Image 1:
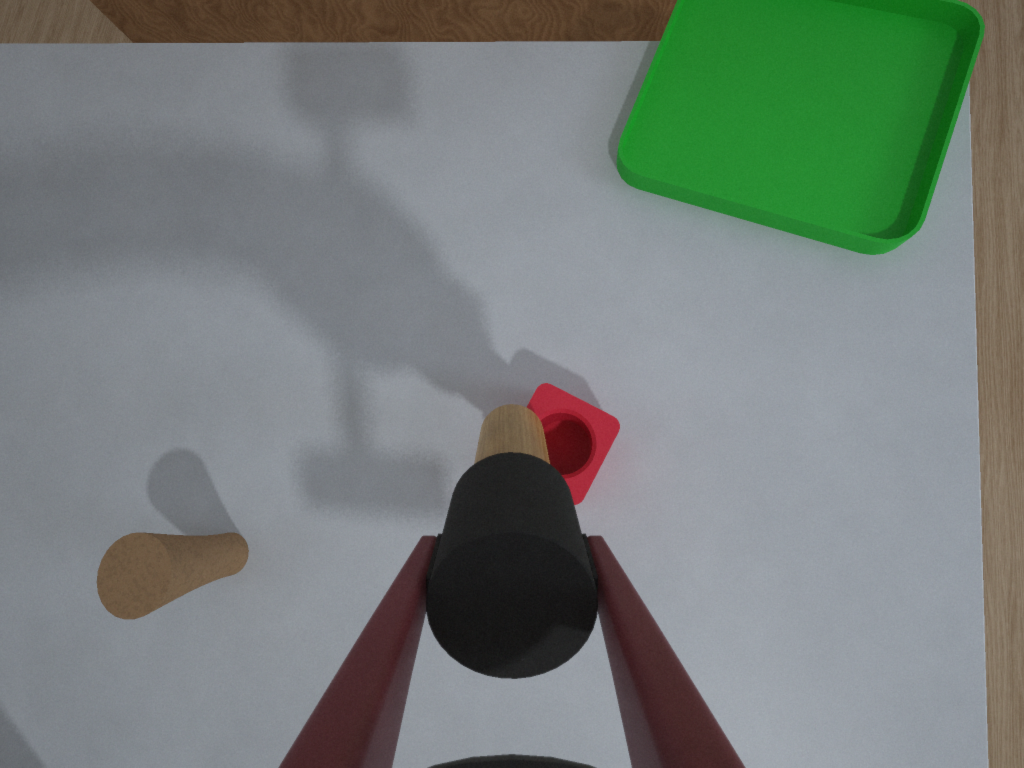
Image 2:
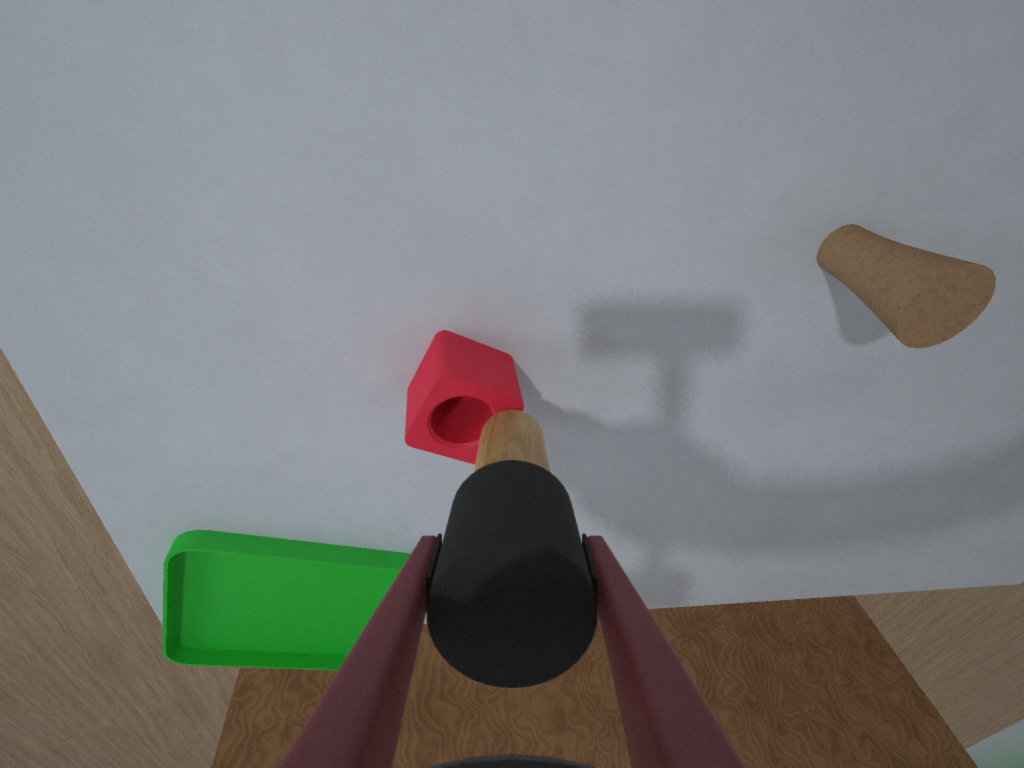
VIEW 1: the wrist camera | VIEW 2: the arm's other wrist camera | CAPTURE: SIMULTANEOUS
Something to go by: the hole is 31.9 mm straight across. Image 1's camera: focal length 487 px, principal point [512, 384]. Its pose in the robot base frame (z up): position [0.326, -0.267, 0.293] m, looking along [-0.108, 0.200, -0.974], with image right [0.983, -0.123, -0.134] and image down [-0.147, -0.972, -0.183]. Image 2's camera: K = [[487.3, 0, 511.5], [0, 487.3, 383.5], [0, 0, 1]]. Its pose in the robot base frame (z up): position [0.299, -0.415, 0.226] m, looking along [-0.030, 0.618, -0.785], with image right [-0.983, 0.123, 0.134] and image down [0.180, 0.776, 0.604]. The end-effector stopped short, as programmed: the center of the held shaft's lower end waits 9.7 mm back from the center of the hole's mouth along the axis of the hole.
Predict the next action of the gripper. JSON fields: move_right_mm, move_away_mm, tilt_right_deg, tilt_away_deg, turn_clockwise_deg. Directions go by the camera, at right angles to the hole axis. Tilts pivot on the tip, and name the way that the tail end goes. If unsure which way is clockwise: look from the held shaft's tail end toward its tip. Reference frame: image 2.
{"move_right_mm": -23.5, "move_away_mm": -6.2, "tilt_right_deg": 5, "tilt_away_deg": 25, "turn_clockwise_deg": 0}
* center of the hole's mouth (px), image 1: [560, 443]
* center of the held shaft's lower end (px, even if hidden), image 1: [511, 433]
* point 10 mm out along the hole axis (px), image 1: [560, 441]
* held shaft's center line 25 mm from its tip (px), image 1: [511, 451]
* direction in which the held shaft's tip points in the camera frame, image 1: [0.00, -0.23, 0.97]
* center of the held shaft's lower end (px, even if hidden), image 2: [512, 438]
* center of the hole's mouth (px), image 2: [462, 423]
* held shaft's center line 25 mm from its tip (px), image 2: [512, 457]
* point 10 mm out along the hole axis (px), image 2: [463, 437]
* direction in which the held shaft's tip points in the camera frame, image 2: [0.00, -0.23, 0.97]
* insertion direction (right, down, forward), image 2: [-0.13, -0.60, 0.79]
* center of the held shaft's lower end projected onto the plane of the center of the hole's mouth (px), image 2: [509, 425]
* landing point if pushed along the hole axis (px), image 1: [514, 434]
